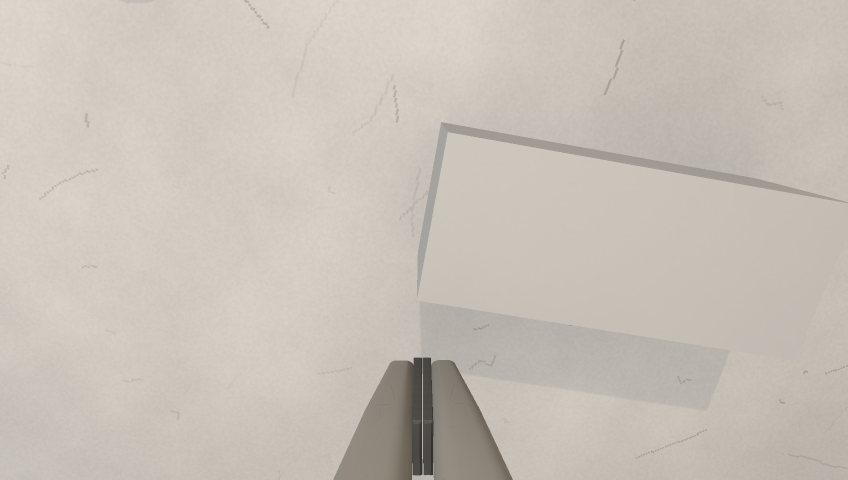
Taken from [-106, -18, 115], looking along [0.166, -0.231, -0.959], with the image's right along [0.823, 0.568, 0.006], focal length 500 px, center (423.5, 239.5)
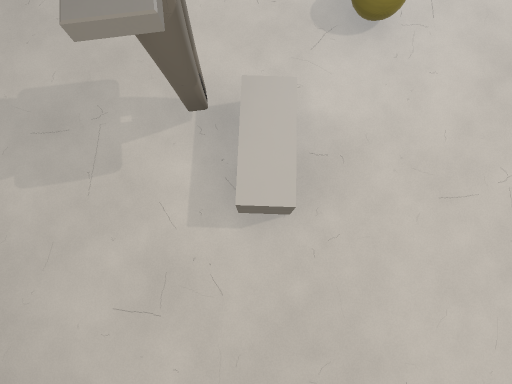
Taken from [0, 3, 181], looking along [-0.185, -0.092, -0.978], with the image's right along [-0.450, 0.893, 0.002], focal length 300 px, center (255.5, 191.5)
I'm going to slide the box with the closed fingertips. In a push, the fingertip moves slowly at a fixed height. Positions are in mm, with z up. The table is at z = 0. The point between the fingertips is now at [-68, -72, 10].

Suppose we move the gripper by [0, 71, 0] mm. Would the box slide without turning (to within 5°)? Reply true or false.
false

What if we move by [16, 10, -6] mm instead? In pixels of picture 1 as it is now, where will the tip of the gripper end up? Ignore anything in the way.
[498, 370]

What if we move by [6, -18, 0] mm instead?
[401, 443]

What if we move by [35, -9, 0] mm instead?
[517, 473]

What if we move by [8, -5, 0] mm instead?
[438, 411]
